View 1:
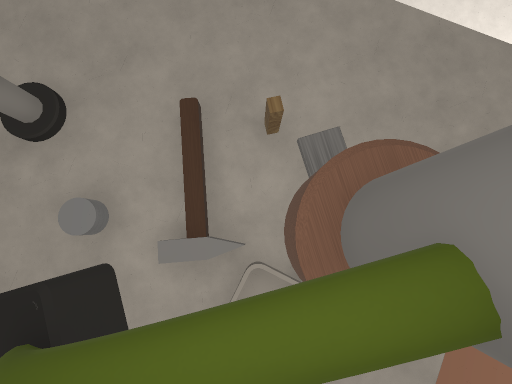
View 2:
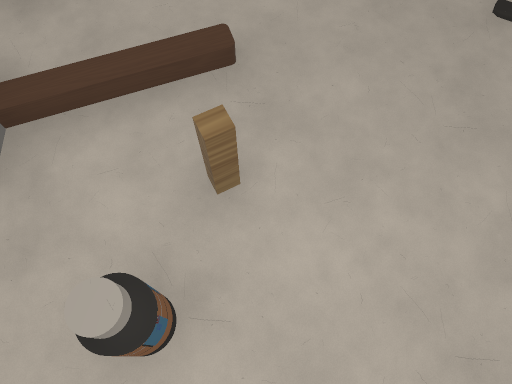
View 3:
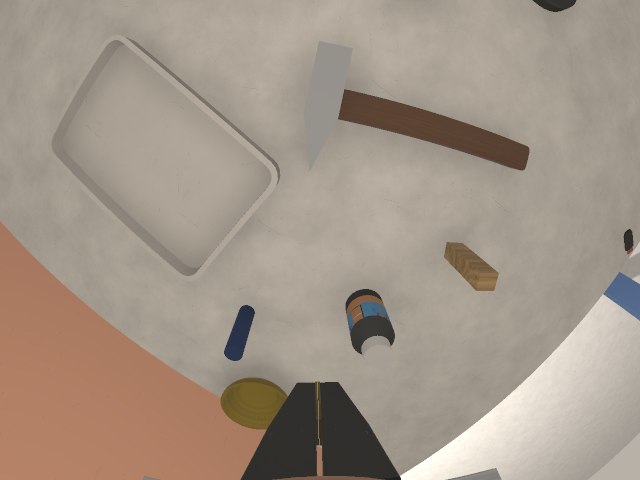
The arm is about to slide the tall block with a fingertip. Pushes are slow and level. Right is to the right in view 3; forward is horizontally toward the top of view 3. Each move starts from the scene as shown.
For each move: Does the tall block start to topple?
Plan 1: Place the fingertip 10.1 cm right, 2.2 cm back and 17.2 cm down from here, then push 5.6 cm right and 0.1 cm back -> Yes.
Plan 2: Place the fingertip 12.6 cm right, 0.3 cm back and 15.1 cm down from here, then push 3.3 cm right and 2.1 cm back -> Yes.
